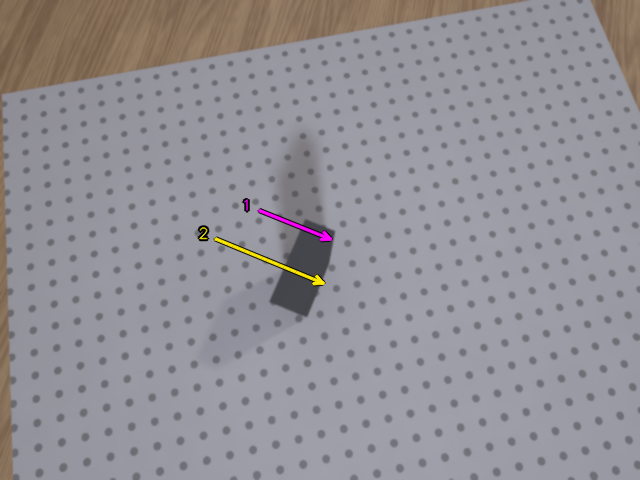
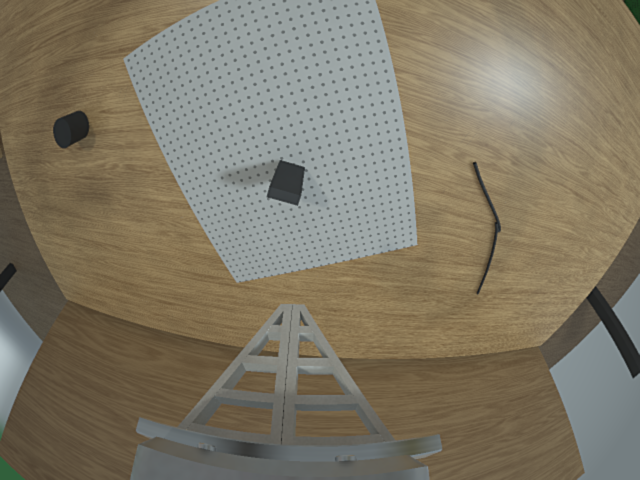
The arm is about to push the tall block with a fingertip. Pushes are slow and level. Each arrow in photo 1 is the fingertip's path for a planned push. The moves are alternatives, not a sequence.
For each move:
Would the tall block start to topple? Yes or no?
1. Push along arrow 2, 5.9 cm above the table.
Yes
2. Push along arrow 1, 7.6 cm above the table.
Yes
